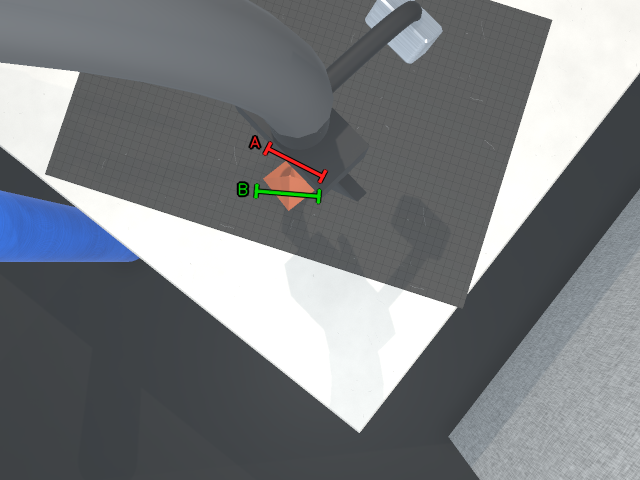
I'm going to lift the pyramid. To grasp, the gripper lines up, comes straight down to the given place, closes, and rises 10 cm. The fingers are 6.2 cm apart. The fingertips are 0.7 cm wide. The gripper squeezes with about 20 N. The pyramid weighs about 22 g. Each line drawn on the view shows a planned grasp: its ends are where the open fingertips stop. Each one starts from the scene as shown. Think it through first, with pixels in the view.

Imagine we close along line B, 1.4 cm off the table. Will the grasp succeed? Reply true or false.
Open fingertips: (256, 191) and (318, 196)
Way in: clear.
The fingers overlap it by 1.3 cm from their tips.
They meet a corner or a slope.
That's too steep for friction to hold.
Answer: false

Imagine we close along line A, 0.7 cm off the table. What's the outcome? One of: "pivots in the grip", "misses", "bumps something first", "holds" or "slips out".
Open fingertips: (267, 148) and (322, 176)
Way in: clear.
The fingers overlap it by 1.2 cm from their tips.
They meet a corner or a slope.
That's too steep for friction to hold.
Answer: slips out
